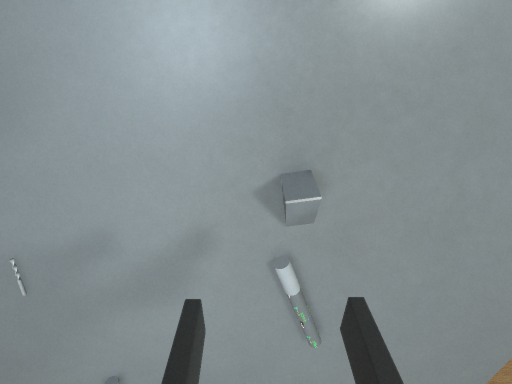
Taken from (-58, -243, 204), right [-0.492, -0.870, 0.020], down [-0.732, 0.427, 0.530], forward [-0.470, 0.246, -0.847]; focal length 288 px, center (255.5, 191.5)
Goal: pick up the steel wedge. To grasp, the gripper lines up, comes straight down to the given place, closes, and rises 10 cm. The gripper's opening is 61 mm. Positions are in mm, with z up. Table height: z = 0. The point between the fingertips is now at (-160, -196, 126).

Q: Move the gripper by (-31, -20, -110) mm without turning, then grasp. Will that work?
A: Yes.
